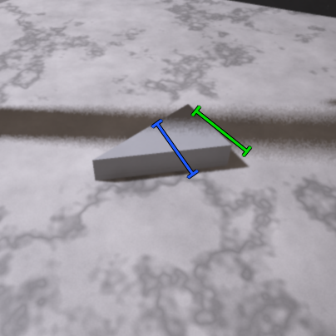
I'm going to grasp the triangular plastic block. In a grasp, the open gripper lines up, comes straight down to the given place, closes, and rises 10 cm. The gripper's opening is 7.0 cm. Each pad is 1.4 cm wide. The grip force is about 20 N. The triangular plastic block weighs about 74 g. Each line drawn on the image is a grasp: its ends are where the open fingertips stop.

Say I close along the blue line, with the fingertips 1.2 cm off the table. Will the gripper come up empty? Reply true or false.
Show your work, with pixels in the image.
Open fingertips: [156, 123] and [192, 174]
Way in: clear.
The fingers overlap it by 1.1 cm from their tips.
Width at the pads: 4.7 cm
Once gripped, the pads press on it about 15° from head-on.
Weight: about 74 g
Center of mass: [172, 144], 0.1 cm horizontally from the middle of where it's gripped
The pads can hold that.
Answer: false
